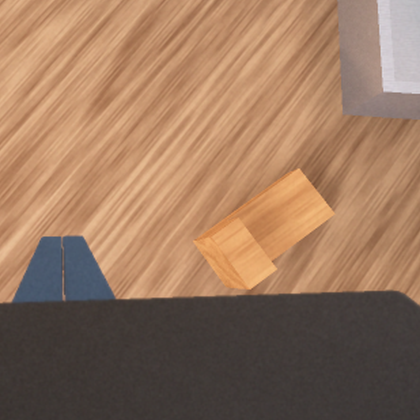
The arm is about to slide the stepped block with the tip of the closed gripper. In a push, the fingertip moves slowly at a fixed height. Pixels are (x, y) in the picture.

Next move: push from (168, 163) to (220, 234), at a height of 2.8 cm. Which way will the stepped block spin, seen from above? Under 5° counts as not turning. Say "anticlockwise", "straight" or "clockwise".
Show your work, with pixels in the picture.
In the picture, it goes mostly down.
The center of mass is at (256, 234). Projected to the push's height, it's at (264, 232).
The push's line passes left of the center of mass.
Pushing down, left of the center of mass, turns it counterclockwise.
Answer: anticlockwise
